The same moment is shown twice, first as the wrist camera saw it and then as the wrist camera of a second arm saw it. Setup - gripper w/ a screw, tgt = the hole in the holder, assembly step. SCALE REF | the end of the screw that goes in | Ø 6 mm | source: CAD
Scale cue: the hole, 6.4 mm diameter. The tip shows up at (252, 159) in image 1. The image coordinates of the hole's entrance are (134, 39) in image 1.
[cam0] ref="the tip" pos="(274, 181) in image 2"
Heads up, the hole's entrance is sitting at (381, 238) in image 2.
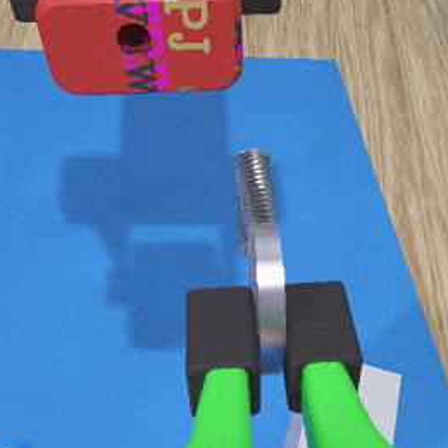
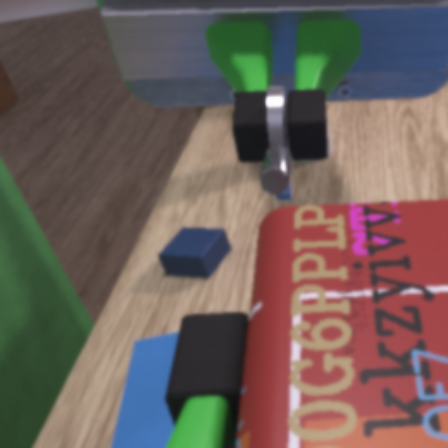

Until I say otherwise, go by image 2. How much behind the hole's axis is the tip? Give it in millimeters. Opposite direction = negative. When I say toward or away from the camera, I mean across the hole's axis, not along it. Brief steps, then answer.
Image 2: tip at (274, 181), hole at (381, 238)
Image 1: tip at (252, 159), hole at (134, 39)
Let g be the gap along the axis, d the offset away from image 2's camera, and s the offset to the right in image 2
s ≈ -19.4 mm
In image 2 it looks 14.4 mm out along the axis: 0.61 g - 0.78 d - 0.12 s = 14.4
In image 1 it looks 15.4 mm out along the axis: 0.51 g + 0.83 d + 0.22 s = 15.4
Solving: g = 28.1 mm, d = 6.5 mm
Answer: +6.5
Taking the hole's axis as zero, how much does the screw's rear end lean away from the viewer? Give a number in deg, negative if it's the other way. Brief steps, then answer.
Tip at (274, 181)
30 mm back along its center line: (282, 140)
If it were straight, that would be at (279, 114)
The difference has a component of 24.5 px away from the viewer
At about 3.8 px/mm, that's 24.5 / 3.8 = 6.4 mm
Its rear end leans asin(6.4 / 30) = 12° that way, so its tip points toward the viewer
Answer: +12
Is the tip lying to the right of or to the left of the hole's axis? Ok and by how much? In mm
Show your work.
Tip at (274, 181), hole at (381, 238)
Gap along the axis ≈ 28.2 mm
Pushed straight in, it lands at (267, 270)
Its miss has a component of 114.7 px to the left
Scale that way ≈ 5.92 px/mm
Offset = 114.7 / 5.92 = 19.4 mm
Answer: 19.4 mm left
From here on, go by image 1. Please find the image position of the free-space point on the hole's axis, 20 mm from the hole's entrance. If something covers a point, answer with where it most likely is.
(128, 105)
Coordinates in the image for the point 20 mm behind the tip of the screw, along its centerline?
(261, 266)
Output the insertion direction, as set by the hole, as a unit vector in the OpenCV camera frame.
[-0.08, -0.78, 0.62]
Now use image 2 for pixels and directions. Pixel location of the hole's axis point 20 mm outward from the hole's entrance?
(372, 175)
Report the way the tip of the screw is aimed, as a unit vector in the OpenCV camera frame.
[0.08, 0.49, -0.87]
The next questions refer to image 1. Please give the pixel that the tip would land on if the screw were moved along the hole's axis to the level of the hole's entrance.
(241, 63)
